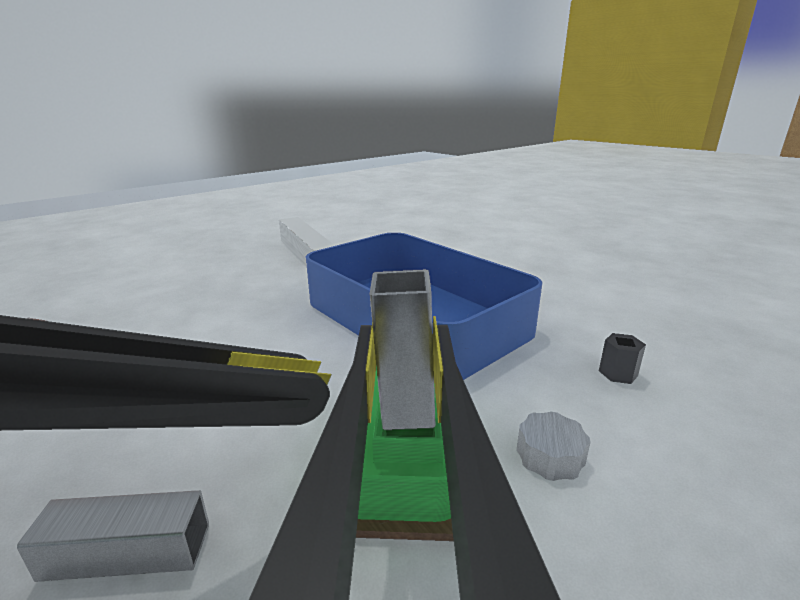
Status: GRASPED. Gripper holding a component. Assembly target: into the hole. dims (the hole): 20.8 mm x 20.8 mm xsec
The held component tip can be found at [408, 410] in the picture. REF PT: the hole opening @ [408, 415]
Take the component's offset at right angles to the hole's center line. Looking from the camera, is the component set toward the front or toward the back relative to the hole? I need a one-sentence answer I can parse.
It is set toward the front.
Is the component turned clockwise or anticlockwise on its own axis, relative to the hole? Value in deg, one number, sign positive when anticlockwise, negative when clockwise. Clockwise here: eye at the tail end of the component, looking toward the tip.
+2
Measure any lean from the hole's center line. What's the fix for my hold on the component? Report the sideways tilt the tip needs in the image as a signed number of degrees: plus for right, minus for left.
-3°
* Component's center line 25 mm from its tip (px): [405, 356]
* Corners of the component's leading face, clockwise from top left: [384, 396], [432, 394], [435, 427], [381, 429]
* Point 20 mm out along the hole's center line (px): [409, 374]
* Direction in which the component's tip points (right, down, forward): [0.06, 0.91, 0.41]
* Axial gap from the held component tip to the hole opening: 7.2 mm
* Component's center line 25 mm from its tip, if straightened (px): [408, 356]
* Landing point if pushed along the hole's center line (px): [408, 425]
